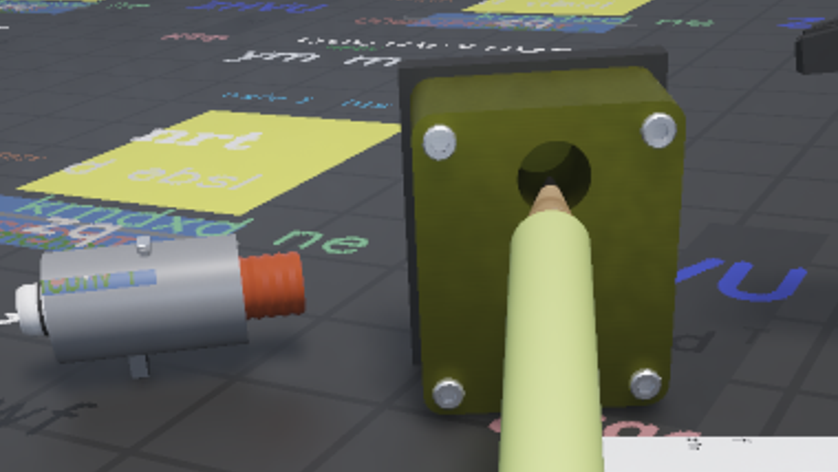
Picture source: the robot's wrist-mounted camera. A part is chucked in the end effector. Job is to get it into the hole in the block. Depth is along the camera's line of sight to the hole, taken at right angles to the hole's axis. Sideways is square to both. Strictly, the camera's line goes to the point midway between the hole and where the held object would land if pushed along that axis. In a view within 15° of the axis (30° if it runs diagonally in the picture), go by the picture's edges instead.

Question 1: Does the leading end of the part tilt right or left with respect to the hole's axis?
right

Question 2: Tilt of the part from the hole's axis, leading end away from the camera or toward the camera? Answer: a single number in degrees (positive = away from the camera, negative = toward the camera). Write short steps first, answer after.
Leading end at (549, 179)
50 mm back along its center line: (550, 299)
If it were straight, that would be at (582, 265)
The difference has a component of 19.9 px away from the camera
At about 5.67 px/mm, that's 19.9 / 5.67 = 3.5 mm
Its back end leans asin(3.5 / 50) = 4° that way, so its leading end points toward the camera
Final answer: -4

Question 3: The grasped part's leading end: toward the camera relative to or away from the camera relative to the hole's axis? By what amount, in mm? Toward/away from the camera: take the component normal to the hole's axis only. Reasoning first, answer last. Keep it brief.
Leading end at (549, 179), hole at (554, 178)
Gap along the axis ≈ 1.7 mm
Pushed straight in, it lands at (548, 177)
Its miss has a component of 2.6 px toward the camera
Scale that way ≈ 4.88 px/mm
Offset = 2.6 / 4.88 = 0.5 mm
Final answer: toward, 0.5 mm
